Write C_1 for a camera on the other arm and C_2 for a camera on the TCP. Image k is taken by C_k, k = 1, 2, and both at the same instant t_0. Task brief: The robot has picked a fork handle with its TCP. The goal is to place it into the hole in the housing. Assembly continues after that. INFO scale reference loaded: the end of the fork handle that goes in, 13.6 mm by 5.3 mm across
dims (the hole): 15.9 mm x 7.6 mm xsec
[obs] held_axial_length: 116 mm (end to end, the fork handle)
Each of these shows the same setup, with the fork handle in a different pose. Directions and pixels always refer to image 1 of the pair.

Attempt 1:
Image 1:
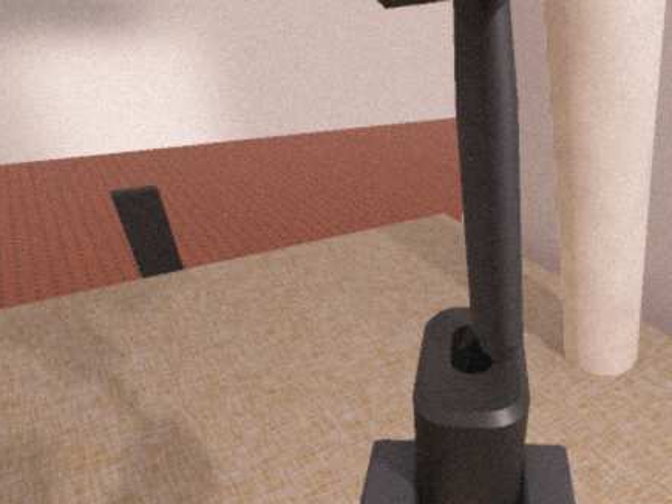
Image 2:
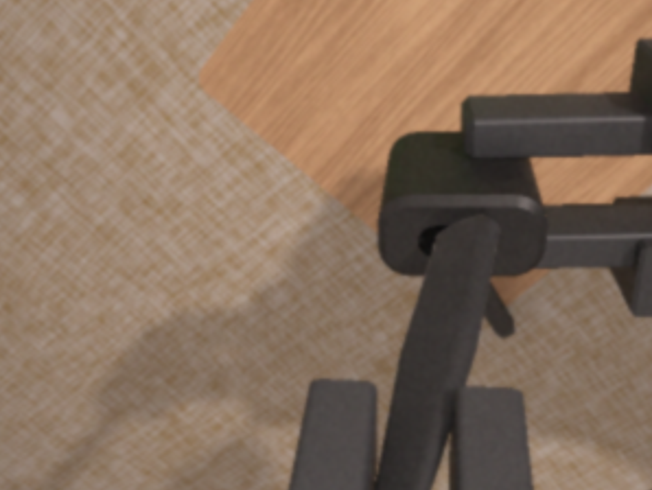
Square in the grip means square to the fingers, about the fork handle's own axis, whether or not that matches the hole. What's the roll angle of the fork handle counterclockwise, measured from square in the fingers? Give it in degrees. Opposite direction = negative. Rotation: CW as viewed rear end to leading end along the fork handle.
29
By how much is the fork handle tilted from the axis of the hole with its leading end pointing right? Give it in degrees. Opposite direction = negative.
6
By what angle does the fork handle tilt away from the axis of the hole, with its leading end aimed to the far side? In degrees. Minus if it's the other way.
-10
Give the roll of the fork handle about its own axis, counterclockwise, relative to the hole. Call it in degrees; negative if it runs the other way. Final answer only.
26
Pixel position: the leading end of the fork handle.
(497, 353)

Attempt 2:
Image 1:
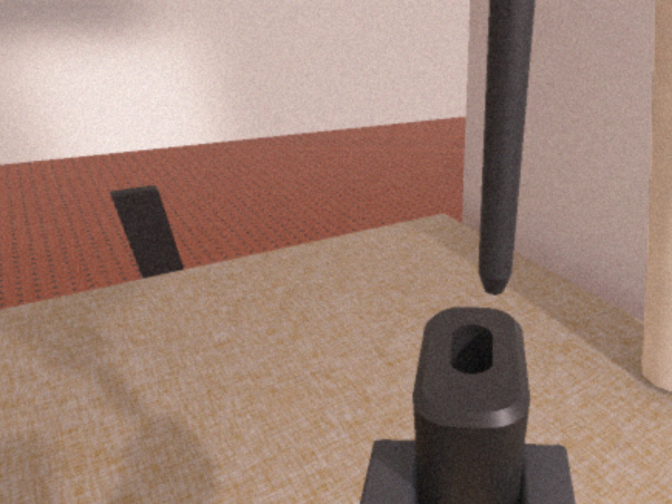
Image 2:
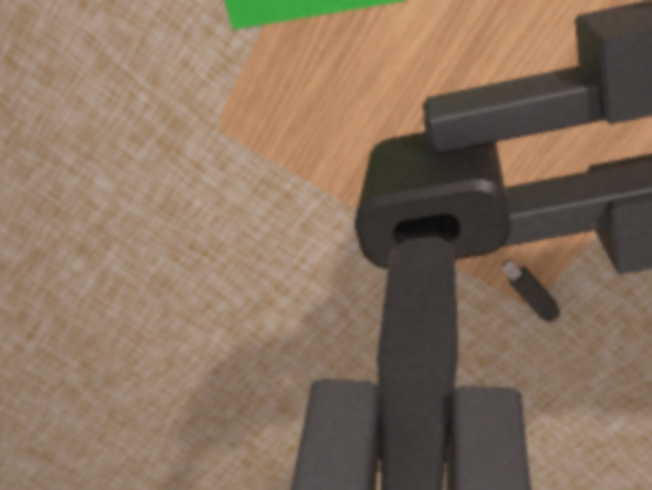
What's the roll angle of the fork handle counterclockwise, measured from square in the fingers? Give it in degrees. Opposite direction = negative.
10
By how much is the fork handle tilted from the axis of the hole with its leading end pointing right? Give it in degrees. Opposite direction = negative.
0
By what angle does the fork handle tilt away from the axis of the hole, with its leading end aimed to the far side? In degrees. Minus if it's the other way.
0
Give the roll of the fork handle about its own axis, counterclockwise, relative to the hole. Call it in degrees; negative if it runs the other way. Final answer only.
-4
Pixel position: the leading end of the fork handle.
(494, 283)

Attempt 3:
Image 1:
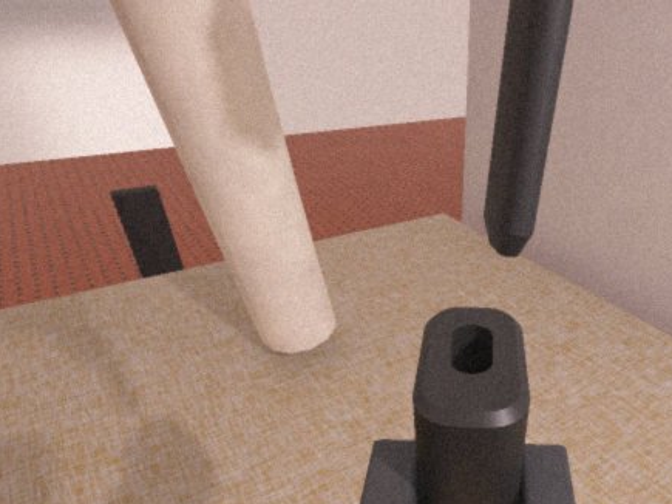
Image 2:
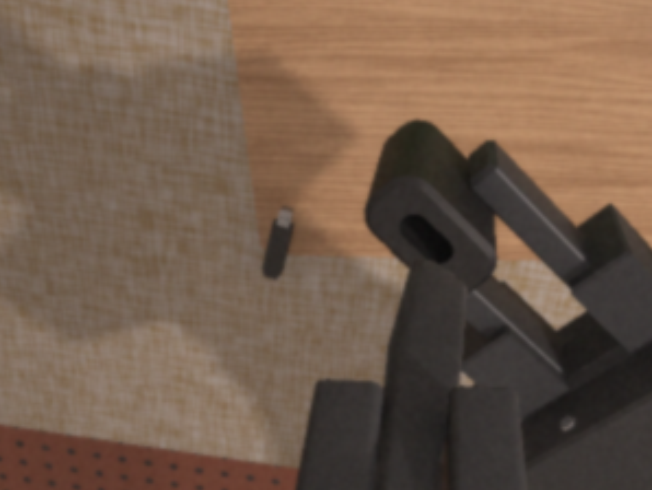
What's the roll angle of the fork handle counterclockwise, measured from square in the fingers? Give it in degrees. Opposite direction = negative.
-31
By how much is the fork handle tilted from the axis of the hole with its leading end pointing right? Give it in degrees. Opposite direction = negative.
-5
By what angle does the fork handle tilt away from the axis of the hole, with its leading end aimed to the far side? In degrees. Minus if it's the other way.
-8
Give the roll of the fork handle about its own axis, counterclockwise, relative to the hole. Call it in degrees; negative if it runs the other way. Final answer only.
14
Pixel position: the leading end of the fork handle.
(503, 249)
